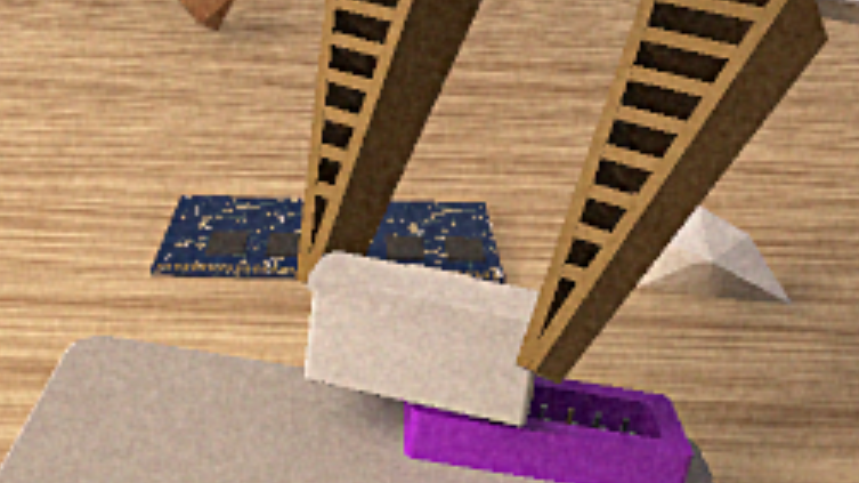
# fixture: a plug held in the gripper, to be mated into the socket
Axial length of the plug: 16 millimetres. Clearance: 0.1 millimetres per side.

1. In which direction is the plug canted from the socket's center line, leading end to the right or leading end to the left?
Right
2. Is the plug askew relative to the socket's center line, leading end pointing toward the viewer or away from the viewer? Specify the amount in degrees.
1 degree away
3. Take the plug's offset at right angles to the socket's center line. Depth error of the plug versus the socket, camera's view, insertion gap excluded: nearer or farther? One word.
nearer
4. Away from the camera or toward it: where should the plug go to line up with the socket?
Away from it
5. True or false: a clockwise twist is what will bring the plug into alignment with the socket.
False
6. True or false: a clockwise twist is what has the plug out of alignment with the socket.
True
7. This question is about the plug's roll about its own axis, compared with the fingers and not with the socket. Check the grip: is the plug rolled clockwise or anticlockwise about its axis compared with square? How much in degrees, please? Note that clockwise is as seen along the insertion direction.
21 degrees anticlockwise
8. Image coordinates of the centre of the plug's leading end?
(418, 387)
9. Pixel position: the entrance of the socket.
(546, 403)
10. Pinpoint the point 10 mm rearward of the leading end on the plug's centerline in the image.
(427, 324)
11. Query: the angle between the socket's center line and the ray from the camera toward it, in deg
64
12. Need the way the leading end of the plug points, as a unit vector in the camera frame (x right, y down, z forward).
[-0.10, 0.95, 0.31]
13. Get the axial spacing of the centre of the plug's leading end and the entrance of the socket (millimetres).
0.8
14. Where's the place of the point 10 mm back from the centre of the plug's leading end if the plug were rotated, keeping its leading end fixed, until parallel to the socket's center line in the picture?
(429, 324)
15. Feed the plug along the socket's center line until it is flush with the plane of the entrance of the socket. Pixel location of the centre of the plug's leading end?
(417, 392)
